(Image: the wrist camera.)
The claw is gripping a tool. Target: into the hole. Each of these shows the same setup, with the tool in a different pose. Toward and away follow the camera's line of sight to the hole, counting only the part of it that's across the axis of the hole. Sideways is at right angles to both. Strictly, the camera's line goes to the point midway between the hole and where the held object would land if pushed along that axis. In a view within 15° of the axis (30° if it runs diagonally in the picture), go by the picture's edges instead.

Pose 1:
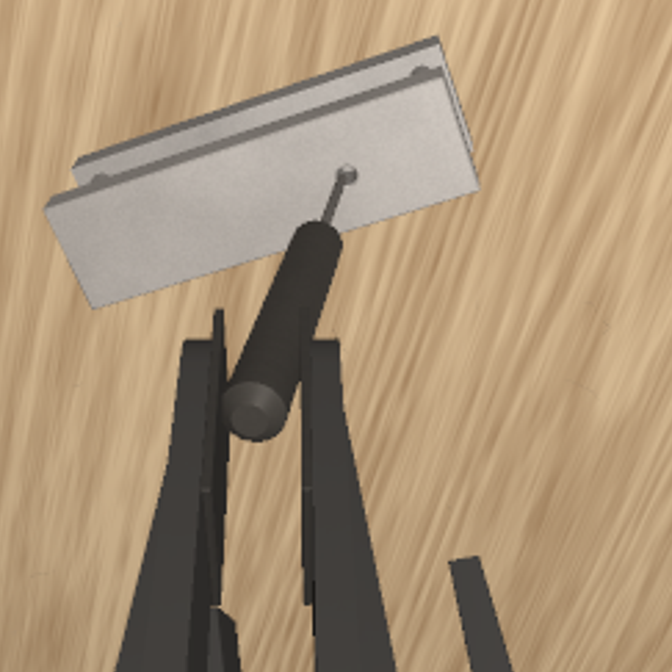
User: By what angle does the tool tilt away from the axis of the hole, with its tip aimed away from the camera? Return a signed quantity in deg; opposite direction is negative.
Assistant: 1
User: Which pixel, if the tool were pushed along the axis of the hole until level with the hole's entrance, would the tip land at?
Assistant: (344,164)
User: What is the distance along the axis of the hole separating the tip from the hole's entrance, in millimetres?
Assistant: 5.1 mm

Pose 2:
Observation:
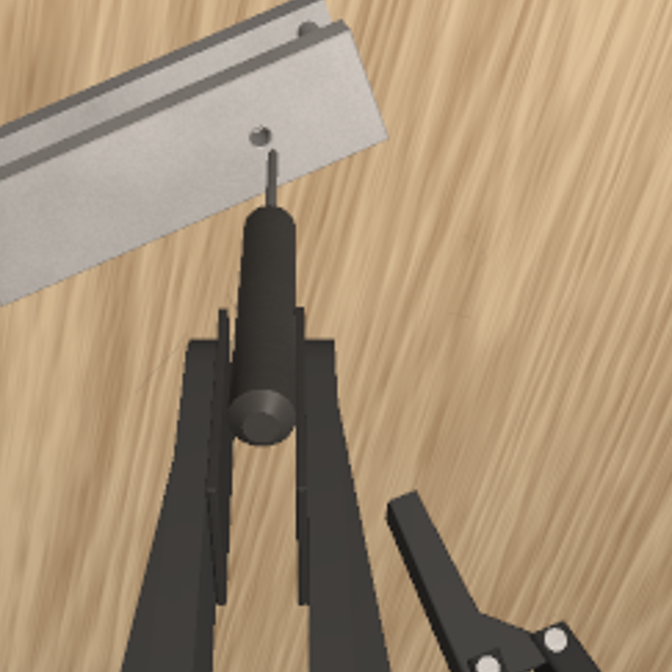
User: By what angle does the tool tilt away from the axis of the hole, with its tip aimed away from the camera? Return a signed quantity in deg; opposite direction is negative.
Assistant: 5
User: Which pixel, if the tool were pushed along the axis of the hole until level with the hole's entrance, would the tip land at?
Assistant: (266,136)
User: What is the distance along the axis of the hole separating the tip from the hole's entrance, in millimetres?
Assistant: 7.0 mm

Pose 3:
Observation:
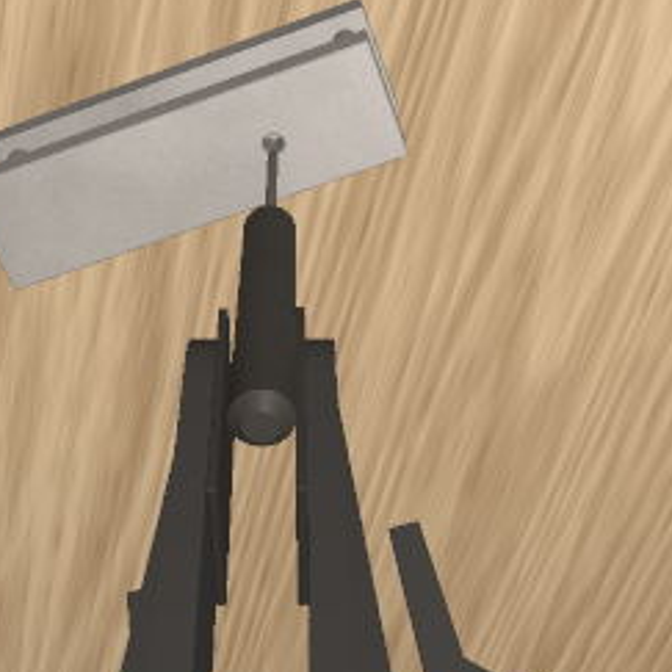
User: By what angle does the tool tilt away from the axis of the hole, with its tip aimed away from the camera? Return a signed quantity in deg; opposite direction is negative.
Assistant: 0
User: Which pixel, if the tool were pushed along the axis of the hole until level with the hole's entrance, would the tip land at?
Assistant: (273,144)
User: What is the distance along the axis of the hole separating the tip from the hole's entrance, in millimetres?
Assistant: 2.3 mm

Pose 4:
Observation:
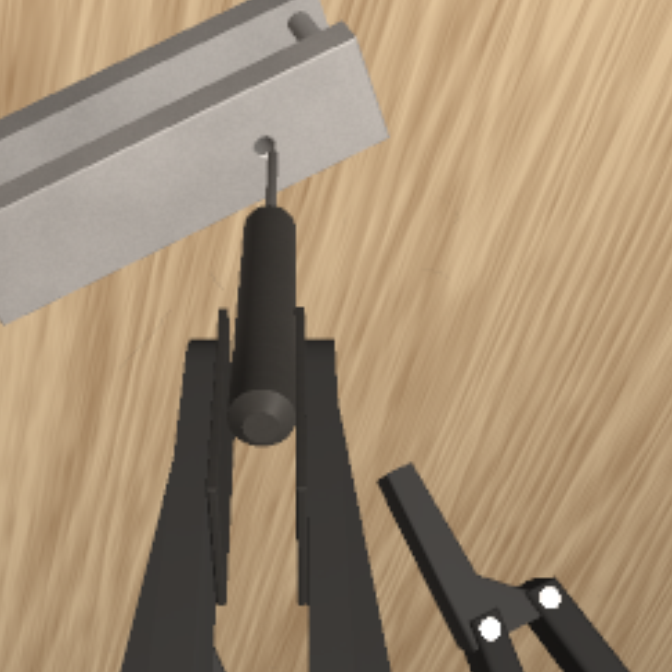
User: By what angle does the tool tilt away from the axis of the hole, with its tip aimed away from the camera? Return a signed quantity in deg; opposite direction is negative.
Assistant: 17
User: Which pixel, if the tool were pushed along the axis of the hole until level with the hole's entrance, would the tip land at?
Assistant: (269,143)
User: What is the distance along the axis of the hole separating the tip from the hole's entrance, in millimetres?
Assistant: 2.1 mm

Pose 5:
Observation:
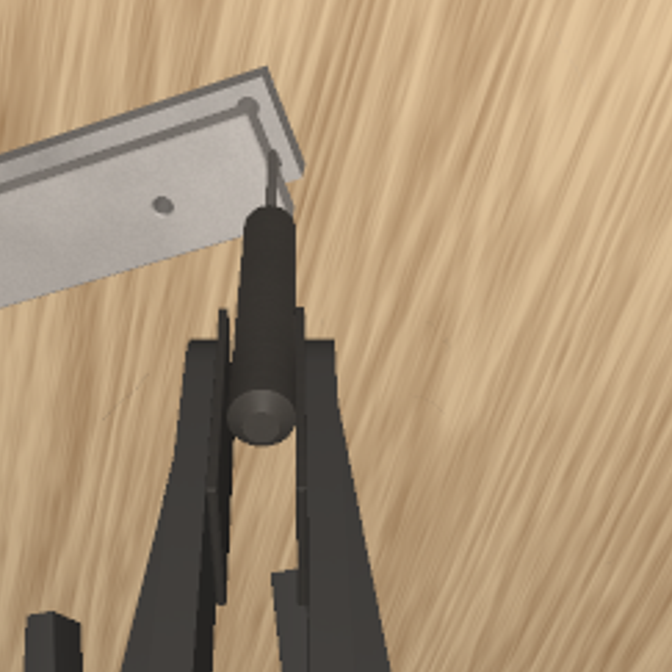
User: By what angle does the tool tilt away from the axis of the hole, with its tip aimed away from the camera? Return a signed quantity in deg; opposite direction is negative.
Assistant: 2
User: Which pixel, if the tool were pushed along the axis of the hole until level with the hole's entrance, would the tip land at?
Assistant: (277,137)
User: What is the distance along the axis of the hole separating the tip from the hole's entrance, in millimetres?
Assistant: 6.4 mm

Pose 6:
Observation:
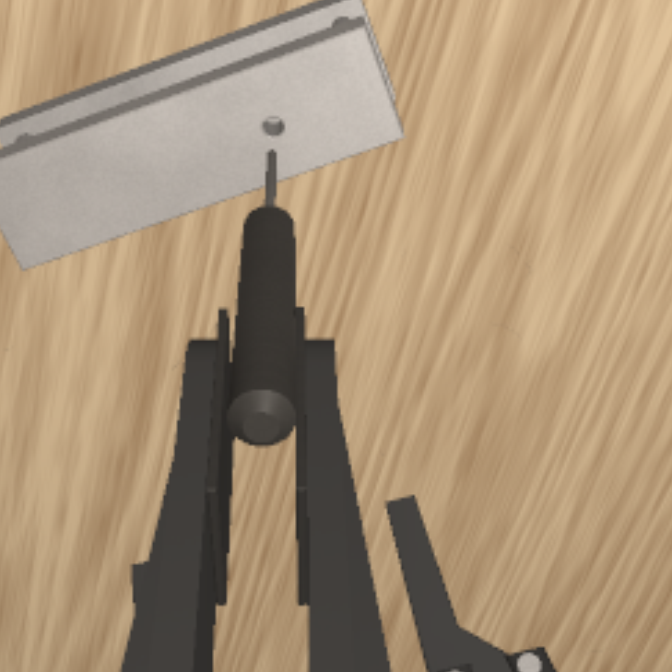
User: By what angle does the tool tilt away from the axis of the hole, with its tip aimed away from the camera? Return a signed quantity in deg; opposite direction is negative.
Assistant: 0
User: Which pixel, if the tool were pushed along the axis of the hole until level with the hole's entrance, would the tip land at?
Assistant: (273,130)
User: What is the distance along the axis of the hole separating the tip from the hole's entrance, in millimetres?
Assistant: 10.4 mm

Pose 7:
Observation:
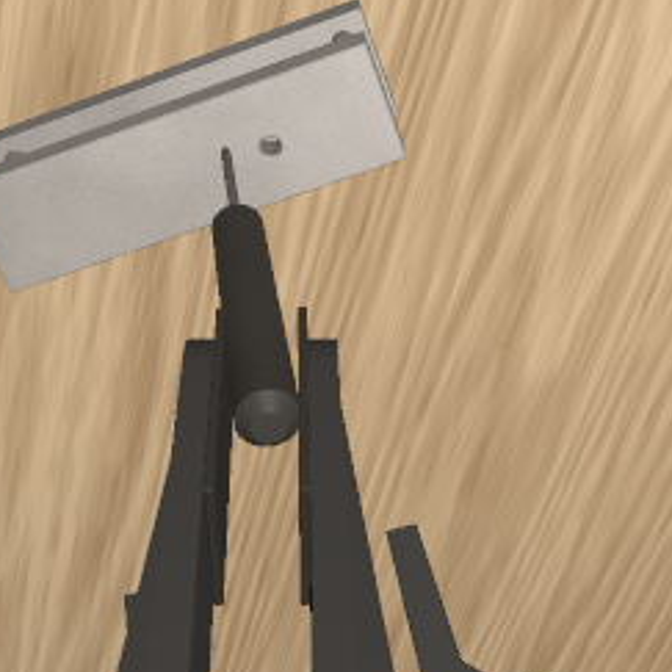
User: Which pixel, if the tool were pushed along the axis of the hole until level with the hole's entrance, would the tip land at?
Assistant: (225,143)
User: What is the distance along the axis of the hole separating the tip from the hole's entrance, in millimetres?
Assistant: 1.6 mm

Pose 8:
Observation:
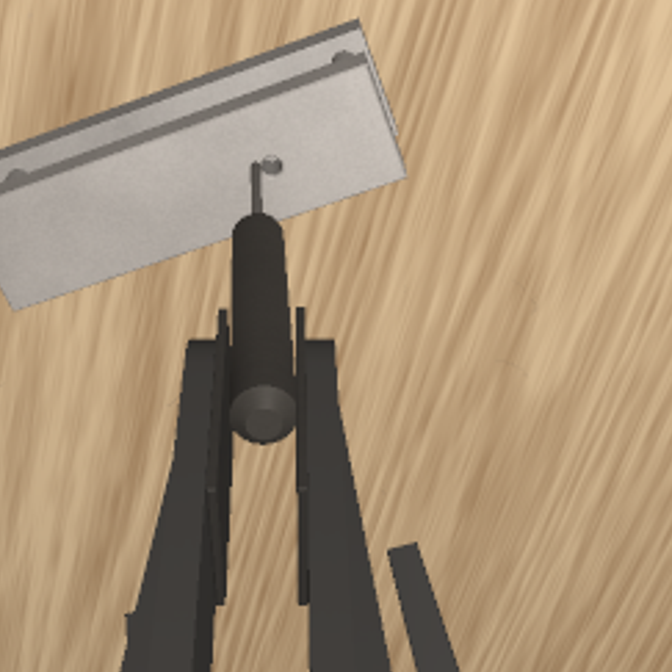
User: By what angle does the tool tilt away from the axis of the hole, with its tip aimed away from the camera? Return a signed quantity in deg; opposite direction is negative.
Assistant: 2
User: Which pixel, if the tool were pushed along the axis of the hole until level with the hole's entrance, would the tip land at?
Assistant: (255,161)
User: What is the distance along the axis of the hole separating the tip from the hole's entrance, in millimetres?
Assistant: 0.2 mm
